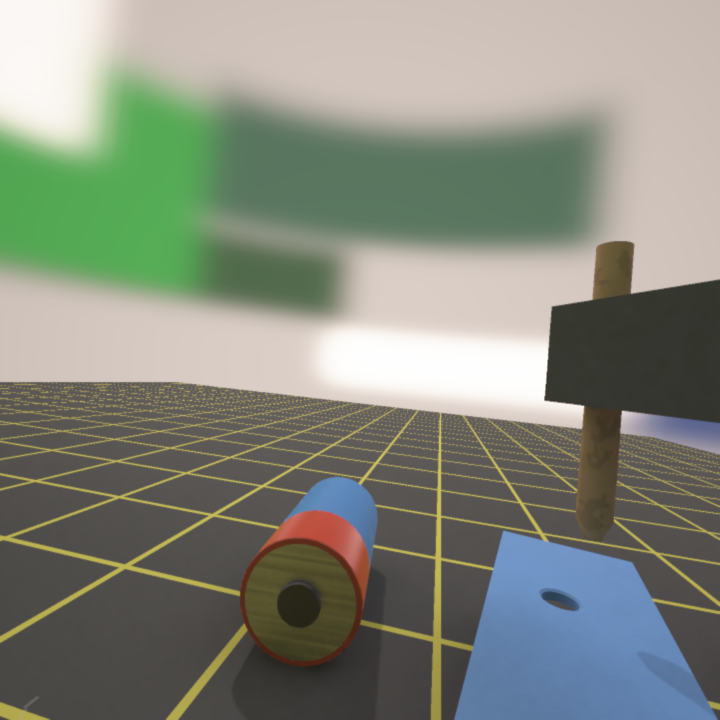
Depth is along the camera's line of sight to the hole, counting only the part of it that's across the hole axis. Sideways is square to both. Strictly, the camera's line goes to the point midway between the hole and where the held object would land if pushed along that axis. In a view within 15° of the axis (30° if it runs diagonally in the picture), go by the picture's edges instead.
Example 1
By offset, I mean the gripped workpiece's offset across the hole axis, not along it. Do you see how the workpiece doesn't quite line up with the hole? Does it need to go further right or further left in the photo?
It needs to go further left.
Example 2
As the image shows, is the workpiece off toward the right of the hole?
Yes
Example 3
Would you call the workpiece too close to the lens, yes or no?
Yes
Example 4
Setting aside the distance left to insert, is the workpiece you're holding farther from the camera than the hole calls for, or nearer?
Nearer
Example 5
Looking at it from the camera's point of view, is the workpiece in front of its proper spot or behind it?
front
